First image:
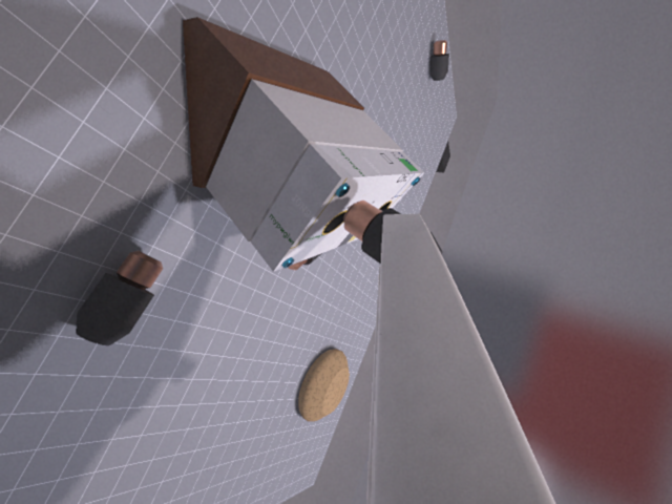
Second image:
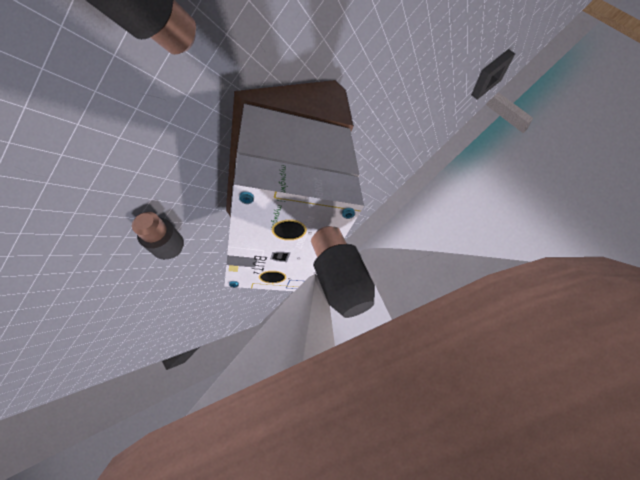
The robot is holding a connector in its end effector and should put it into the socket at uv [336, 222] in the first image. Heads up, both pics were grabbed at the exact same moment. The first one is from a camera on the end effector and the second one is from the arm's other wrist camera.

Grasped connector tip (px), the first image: (351, 213)
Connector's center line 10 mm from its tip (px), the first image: (370, 225)
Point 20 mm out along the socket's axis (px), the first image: (363, 254)
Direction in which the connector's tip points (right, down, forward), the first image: [-0.73, -0.55, 0.41]
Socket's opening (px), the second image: (289, 230)
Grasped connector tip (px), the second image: (324, 233)
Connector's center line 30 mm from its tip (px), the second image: (349, 290)
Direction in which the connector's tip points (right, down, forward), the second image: [-0.34, -0.79, 0.51]
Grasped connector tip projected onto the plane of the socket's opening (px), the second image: (323, 222)
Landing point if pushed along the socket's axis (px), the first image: (342, 202)
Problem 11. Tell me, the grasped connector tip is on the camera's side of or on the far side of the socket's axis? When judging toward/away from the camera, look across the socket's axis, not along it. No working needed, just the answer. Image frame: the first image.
Camera's side
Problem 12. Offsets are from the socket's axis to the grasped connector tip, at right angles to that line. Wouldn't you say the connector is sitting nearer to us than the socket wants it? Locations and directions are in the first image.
Yes
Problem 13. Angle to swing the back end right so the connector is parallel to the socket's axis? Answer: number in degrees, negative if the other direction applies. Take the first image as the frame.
-12.7
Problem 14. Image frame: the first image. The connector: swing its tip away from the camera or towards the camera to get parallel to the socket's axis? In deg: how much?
Towards, 10.7°
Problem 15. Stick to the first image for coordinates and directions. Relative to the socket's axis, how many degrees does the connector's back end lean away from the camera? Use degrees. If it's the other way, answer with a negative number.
-10.7
